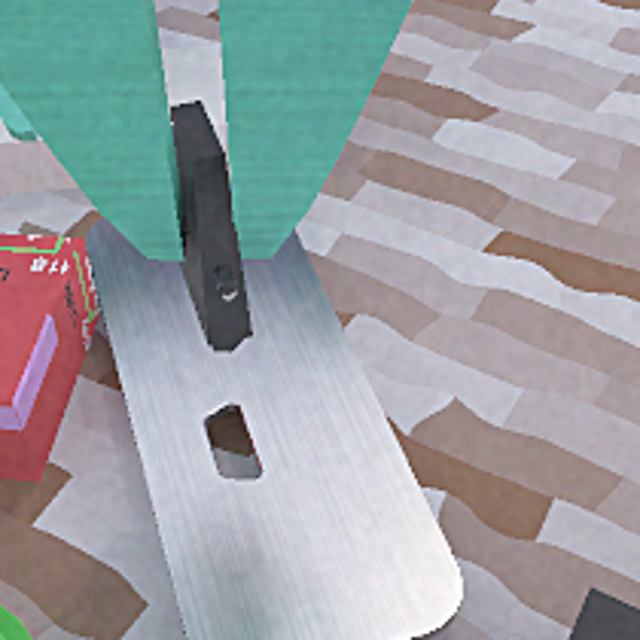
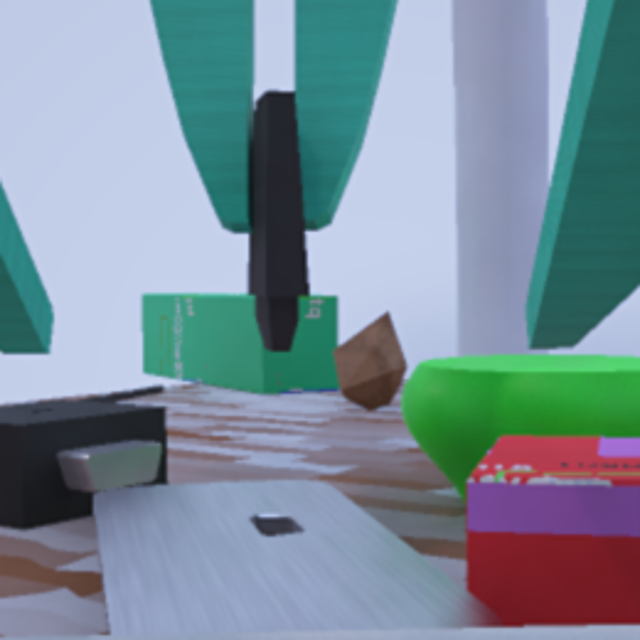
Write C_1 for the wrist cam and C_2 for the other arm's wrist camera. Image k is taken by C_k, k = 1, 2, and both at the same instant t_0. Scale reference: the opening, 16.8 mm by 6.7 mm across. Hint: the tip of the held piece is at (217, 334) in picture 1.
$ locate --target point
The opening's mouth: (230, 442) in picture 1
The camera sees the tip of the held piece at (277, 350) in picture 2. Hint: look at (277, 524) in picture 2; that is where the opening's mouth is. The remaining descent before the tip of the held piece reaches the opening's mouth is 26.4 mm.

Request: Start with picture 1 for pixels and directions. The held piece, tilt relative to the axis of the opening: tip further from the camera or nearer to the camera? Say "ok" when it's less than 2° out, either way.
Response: ok
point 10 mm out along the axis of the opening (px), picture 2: (276, 459)
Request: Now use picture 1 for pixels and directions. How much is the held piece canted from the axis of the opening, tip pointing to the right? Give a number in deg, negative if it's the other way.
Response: 0
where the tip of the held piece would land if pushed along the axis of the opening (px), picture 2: (280, 524)
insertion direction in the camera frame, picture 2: [0.01, 0.99, 0.10]
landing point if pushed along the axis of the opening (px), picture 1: (227, 441)
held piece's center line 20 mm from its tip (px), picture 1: (207, 233)
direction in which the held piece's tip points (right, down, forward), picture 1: [0.03, 0.71, 0.70]
